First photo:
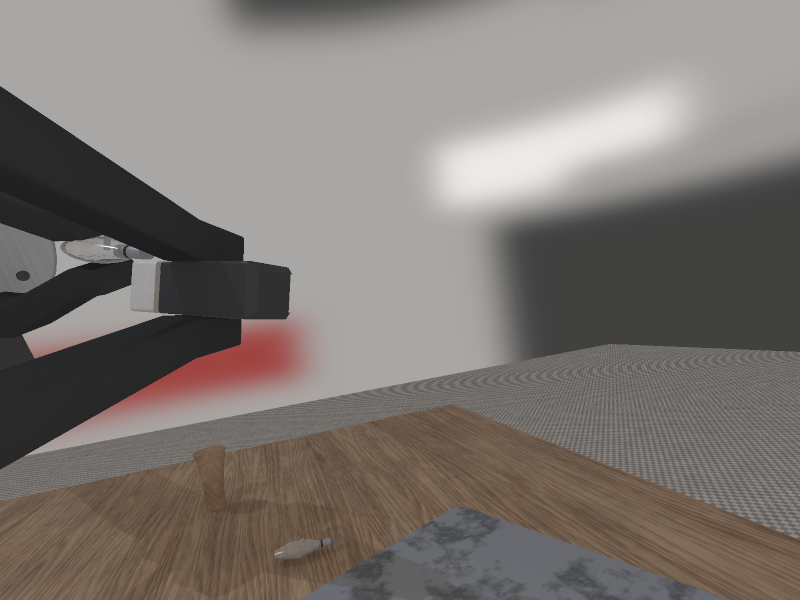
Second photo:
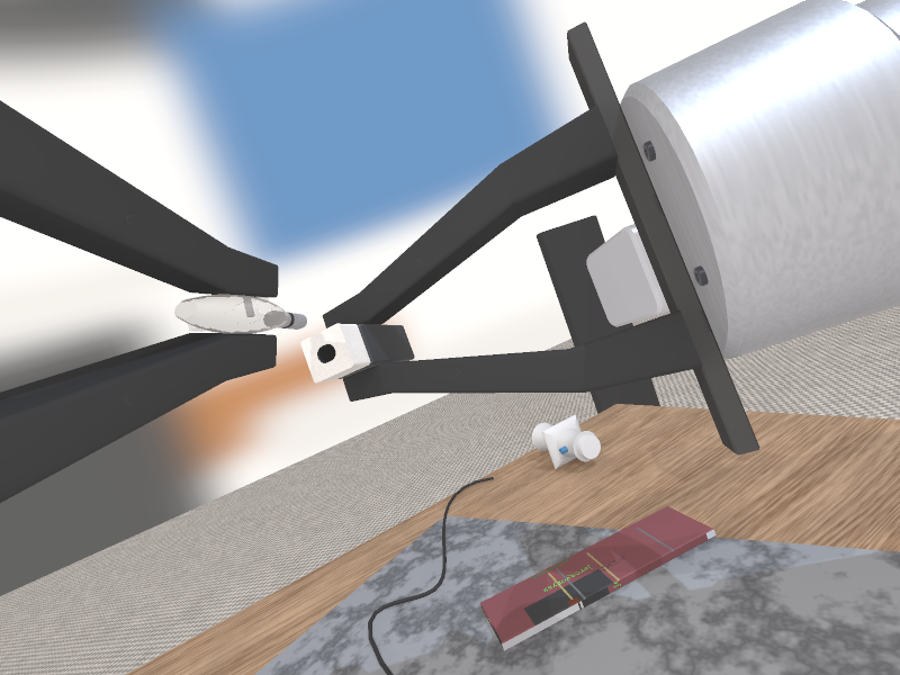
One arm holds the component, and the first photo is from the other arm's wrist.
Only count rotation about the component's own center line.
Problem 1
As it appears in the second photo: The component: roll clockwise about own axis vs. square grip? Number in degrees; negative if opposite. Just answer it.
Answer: -20
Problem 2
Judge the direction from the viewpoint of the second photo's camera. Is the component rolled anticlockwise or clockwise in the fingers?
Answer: Anticlockwise
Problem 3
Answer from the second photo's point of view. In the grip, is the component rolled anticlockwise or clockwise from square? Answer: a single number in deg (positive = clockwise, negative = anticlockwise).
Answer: -20
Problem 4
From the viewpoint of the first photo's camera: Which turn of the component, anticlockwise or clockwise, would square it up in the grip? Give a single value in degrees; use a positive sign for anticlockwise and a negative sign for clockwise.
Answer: 20
